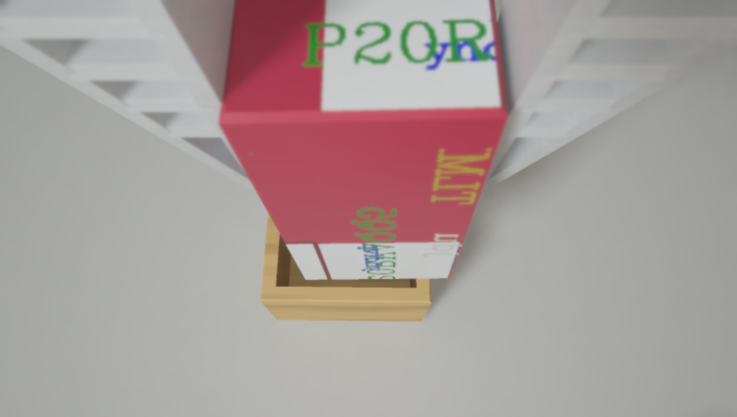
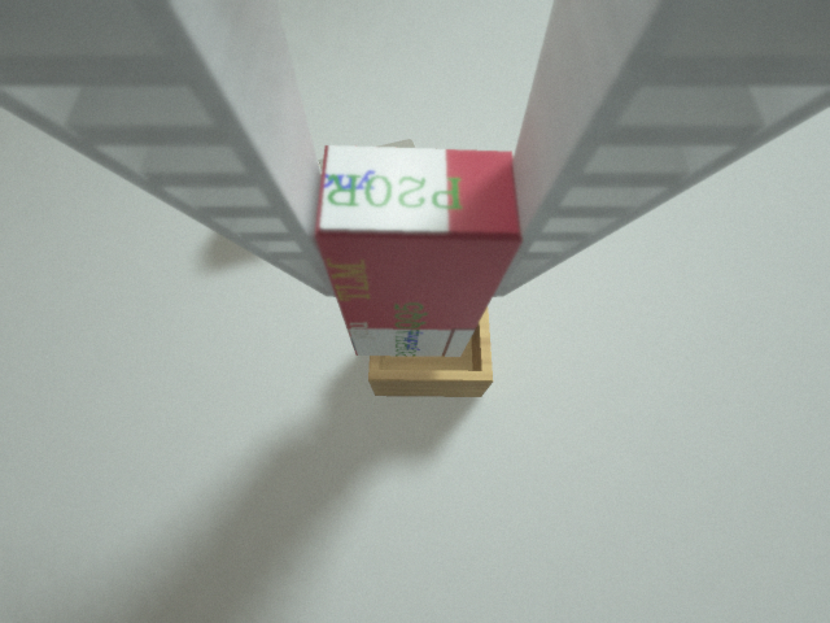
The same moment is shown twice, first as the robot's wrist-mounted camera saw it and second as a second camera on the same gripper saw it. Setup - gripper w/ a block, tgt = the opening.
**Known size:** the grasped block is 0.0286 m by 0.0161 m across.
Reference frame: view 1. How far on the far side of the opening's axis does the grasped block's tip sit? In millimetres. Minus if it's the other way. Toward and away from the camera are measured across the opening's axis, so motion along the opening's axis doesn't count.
-1.4
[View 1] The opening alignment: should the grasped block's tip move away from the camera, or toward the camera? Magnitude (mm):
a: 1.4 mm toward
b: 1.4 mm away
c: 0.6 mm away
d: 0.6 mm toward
b
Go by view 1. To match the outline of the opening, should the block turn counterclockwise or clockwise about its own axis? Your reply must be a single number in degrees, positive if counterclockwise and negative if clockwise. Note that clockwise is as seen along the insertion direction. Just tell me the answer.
-1
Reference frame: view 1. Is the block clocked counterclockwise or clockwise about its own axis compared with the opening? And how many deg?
1 degree counterclockwise
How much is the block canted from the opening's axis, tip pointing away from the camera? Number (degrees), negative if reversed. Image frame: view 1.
-1
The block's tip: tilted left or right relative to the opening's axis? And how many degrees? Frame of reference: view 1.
2 degrees right
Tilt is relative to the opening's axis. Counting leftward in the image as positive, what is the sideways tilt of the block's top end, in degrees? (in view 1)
2°
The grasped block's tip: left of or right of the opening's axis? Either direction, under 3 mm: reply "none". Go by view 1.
Right
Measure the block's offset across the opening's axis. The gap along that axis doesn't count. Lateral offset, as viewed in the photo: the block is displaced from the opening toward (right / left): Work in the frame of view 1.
Right
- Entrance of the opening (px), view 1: (347, 247)
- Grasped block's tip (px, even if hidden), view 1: (377, 241)
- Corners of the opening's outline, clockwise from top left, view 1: (281, 209), (414, 211), (416, 288), (275, 286)
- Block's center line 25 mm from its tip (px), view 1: (373, 191)
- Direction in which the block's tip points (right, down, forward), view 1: [0.04, 0.39, 0.92]
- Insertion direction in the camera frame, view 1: [0.00, 0.37, 0.93]
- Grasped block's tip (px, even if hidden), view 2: (408, 329)
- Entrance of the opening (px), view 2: (430, 341)
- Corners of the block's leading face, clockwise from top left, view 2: (362, 305), (454, 306), (456, 354), (359, 353)
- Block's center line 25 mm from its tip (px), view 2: (411, 291)
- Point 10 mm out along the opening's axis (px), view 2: (431, 330)
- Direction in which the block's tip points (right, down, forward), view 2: [-0.04, 0.38, 0.92]
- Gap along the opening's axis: 7.7 mm
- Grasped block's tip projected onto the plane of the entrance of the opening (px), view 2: (408, 338)
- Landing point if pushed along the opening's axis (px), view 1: (376, 252)
